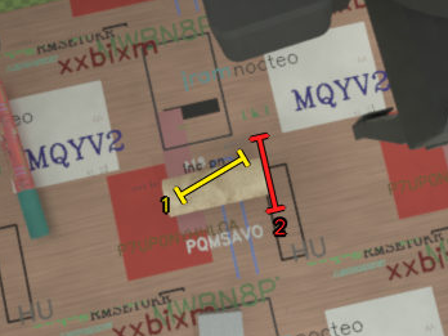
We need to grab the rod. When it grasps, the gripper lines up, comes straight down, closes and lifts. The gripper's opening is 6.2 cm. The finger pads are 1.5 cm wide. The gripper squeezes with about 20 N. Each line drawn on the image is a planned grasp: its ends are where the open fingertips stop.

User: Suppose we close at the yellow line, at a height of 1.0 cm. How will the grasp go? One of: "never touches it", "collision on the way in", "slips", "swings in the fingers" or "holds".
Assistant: collision on the way in
